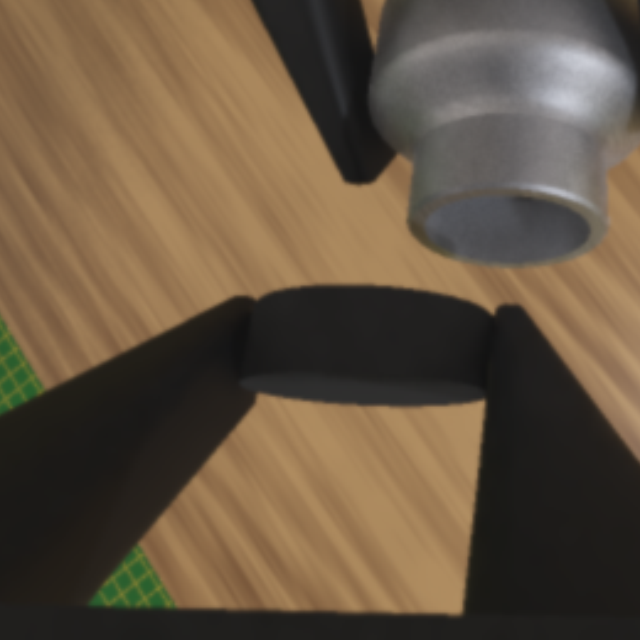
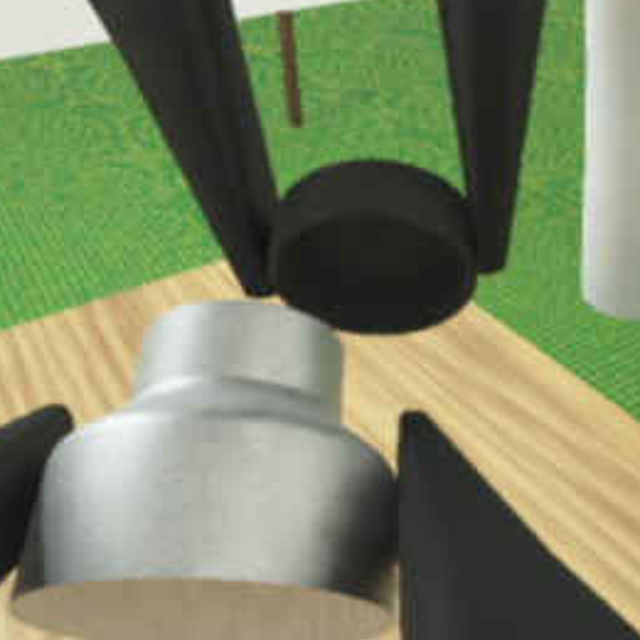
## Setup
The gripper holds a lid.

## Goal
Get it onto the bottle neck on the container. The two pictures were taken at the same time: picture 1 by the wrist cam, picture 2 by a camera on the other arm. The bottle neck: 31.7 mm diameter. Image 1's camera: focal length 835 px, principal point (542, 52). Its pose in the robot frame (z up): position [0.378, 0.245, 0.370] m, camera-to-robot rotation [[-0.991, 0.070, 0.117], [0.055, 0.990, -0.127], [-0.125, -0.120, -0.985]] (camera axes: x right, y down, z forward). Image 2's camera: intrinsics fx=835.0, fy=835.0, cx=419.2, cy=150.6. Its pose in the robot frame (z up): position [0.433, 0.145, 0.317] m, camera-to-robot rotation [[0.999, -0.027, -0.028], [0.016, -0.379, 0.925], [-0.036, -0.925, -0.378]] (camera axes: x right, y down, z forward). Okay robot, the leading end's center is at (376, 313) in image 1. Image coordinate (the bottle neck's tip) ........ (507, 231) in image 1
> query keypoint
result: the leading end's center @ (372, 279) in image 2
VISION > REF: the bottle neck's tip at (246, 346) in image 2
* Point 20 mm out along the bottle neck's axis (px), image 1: (502, 363)
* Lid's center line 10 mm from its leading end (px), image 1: (368, 383)
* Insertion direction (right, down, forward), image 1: [0.01, -0.81, 0.58]
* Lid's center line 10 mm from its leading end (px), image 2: (376, 233)
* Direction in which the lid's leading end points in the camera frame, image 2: [-0.03, 0.71, -0.71]
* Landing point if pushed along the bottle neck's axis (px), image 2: (370, 345)
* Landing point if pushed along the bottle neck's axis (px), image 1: (386, 238)
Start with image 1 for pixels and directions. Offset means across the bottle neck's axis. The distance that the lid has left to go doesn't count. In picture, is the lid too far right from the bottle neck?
No
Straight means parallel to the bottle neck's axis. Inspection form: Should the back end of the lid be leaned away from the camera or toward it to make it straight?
The back end should be leaned 6.1° toward the camera.
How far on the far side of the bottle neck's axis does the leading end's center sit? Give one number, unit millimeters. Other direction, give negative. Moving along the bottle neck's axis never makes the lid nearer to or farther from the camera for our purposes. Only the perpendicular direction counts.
6
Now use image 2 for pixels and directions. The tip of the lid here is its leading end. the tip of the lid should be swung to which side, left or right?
right
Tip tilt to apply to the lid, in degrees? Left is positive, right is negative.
-2.4°
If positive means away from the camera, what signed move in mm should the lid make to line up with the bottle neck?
+3 mm
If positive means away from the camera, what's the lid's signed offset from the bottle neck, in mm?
-3 mm
